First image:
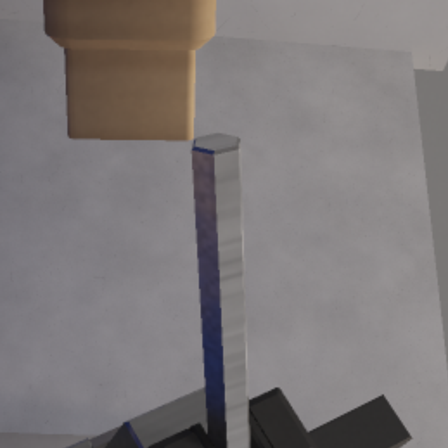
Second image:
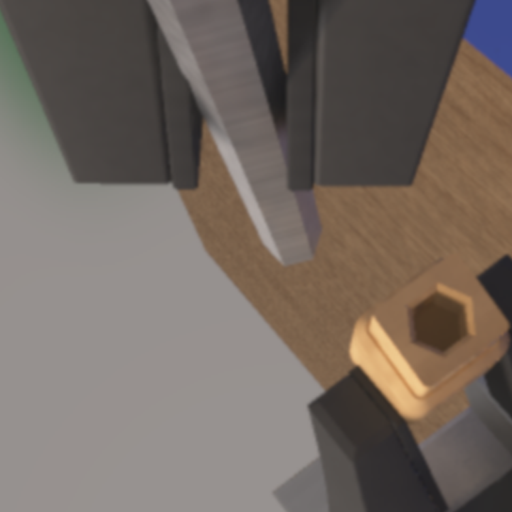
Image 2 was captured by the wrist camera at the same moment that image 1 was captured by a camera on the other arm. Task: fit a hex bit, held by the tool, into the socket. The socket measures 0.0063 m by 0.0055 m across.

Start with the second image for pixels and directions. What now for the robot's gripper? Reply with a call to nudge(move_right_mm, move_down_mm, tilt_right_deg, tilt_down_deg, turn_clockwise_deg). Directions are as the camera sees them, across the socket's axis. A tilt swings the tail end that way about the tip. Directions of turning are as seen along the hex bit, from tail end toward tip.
nudge(14.9, 6.5, 4, -3, -23)
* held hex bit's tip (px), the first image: (216, 141)
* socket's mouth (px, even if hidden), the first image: (132, 119)
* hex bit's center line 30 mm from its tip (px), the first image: (226, 378)
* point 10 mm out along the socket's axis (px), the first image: (133, 221)
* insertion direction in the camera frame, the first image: [0.02, -0.85, -0.52]
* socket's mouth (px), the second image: (441, 320)
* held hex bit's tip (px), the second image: (293, 237)
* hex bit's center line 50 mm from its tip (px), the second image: (230, 58)
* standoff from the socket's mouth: 7.5 mm
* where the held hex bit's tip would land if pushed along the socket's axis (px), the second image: (293, 256)
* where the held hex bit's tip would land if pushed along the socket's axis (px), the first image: (218, 70)

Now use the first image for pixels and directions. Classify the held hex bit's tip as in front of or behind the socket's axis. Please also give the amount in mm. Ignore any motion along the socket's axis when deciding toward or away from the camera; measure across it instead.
behind, 14.2 mm
